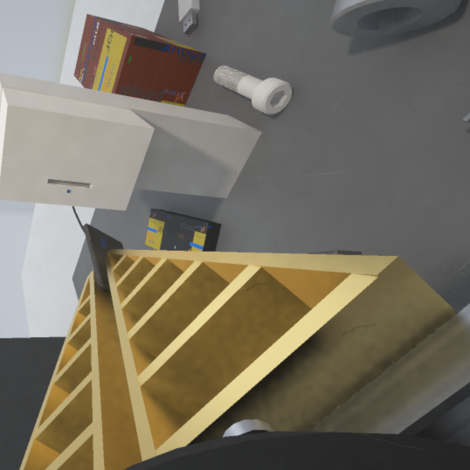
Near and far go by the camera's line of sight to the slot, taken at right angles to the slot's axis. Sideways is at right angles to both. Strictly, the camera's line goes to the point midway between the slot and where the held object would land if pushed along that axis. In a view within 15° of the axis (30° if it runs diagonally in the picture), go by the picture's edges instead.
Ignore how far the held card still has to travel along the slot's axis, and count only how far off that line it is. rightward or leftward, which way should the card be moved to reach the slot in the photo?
leftward
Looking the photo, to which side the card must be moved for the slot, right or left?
Left
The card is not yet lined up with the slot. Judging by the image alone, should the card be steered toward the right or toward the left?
Toward the left
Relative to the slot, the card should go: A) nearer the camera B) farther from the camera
A
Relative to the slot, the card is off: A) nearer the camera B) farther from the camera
B
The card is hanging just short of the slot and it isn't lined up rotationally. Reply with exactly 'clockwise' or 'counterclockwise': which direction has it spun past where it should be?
clockwise
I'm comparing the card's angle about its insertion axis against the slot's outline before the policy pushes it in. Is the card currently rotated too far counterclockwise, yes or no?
No.
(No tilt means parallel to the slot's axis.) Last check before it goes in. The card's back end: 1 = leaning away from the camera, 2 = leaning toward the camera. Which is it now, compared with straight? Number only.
1
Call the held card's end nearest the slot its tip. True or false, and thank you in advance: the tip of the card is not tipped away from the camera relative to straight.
True
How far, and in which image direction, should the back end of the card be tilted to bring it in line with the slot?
8° to the right
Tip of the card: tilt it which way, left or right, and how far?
8° to the left
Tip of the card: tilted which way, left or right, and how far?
8° to the right
